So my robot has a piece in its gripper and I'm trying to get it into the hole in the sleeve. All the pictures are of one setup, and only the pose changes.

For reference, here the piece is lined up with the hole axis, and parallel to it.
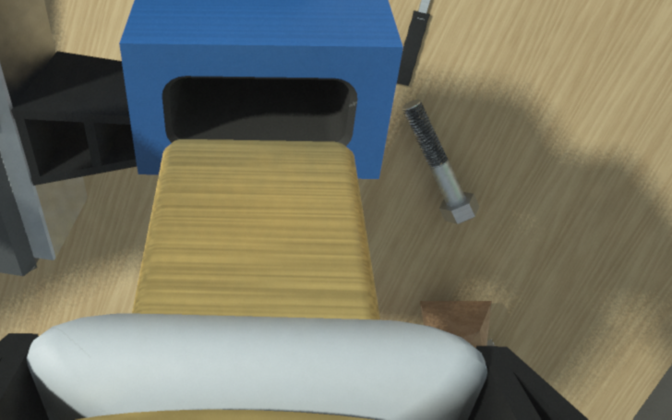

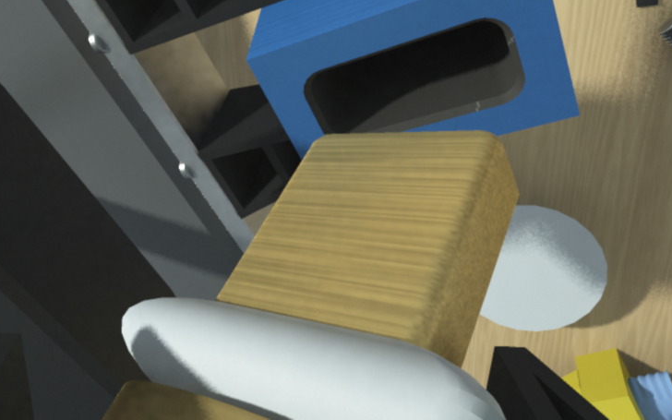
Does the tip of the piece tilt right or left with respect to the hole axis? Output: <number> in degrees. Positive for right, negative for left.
21
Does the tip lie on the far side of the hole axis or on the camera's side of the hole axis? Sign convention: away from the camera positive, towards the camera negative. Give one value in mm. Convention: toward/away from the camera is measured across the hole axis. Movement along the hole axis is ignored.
2
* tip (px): [410, 162]
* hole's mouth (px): [409, 87]

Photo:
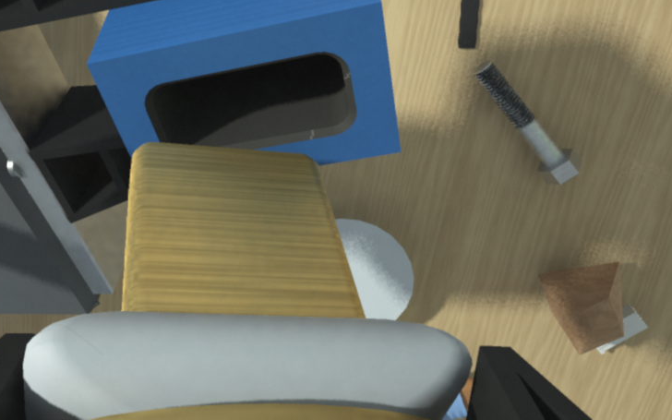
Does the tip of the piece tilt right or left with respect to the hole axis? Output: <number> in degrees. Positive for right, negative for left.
-8
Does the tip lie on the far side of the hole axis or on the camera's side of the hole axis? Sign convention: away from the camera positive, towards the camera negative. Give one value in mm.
7
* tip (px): [223, 176]
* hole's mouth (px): [250, 110]
